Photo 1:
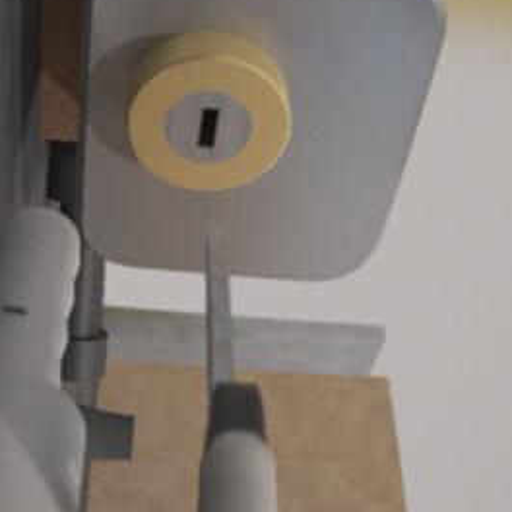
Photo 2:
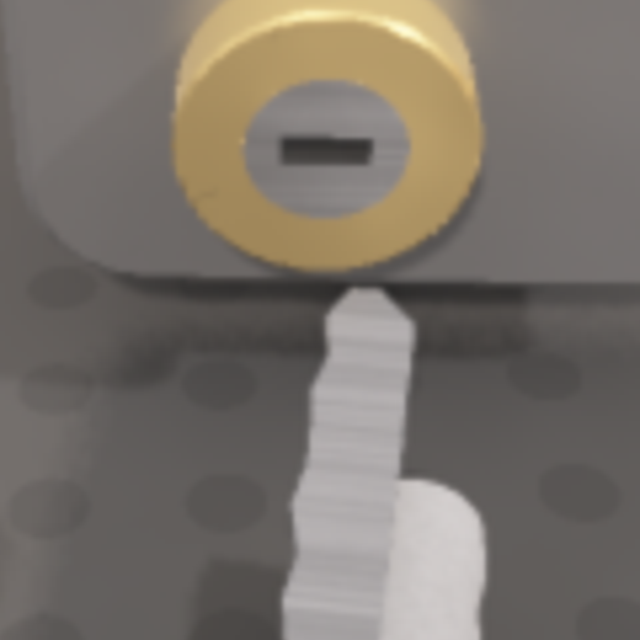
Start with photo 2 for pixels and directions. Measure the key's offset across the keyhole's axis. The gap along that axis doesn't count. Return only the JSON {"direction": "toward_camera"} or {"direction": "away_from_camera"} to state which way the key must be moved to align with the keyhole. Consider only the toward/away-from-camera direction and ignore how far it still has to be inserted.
{"direction": "away_from_camera"}

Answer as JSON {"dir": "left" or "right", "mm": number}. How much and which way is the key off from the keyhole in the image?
{"dir": "right", "mm": 2}

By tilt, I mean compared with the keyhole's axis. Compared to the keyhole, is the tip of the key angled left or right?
Right.

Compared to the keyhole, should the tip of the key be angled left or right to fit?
Left.

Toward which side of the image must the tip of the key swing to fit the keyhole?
Left
